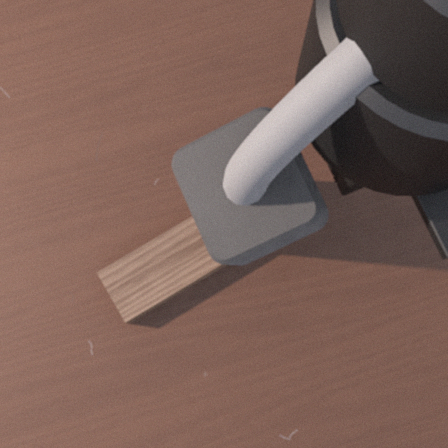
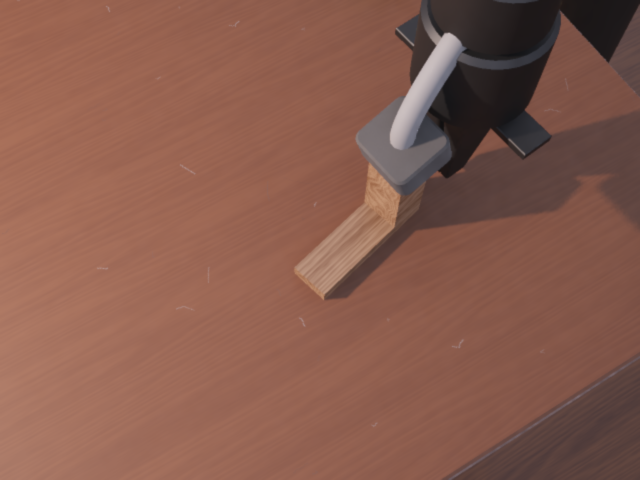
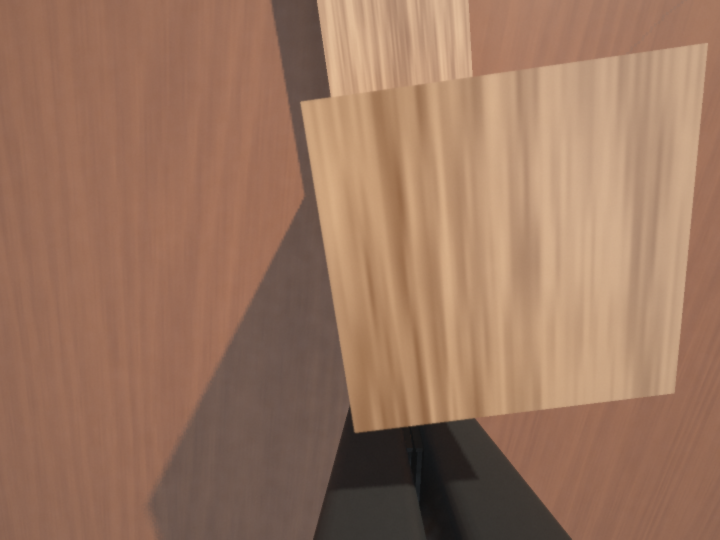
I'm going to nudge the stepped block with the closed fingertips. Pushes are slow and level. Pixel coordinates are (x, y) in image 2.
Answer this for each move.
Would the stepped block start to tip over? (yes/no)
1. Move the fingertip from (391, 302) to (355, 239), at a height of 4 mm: no
